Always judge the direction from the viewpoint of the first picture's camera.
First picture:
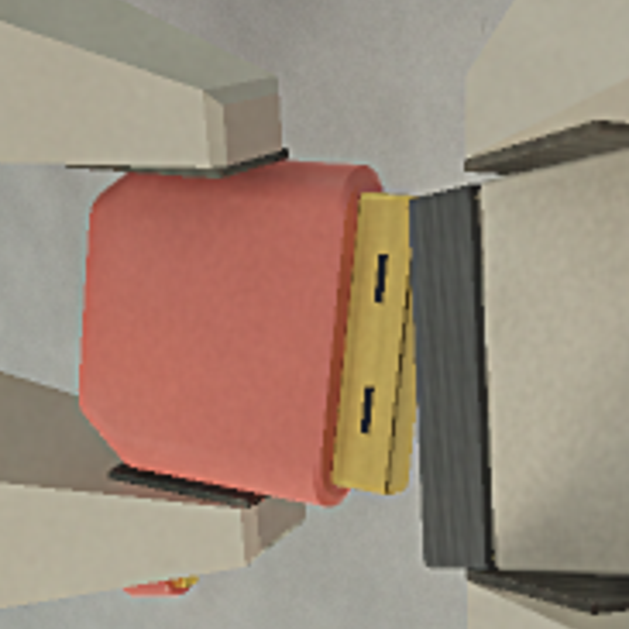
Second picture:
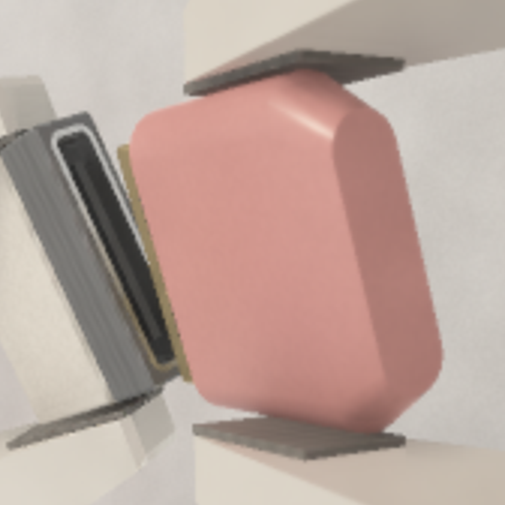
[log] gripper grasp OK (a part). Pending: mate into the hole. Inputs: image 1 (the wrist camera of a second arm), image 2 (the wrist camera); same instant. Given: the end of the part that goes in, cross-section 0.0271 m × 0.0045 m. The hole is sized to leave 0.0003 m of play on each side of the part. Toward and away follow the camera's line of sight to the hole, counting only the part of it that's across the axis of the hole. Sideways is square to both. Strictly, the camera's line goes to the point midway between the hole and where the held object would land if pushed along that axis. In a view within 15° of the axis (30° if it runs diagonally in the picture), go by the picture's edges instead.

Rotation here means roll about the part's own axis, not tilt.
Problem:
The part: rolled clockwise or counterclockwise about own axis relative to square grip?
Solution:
clockwise
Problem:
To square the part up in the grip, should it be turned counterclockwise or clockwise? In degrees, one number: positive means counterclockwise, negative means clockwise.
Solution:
17
